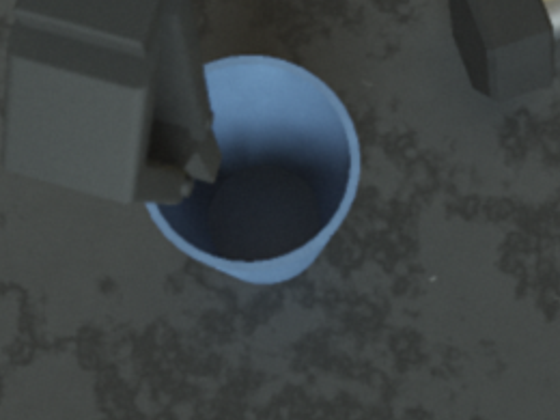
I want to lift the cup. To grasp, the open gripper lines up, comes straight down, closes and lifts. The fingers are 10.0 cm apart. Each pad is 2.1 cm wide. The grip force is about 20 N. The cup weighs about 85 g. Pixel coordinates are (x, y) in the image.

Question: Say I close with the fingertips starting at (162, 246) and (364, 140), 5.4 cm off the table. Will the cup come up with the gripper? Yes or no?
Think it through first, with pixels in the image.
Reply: Way in: clear.
The fingers overlap it by 5.1 cm from their tips.
Width at the pads: 8.6 cm
Once gripped, the pads press on it head-on.
Weight: about 85 g
Center of mass: (258, 196), 0.1 cm horizontally from the middle of where it's gripped
The pads can hold that.
Answer: Yes
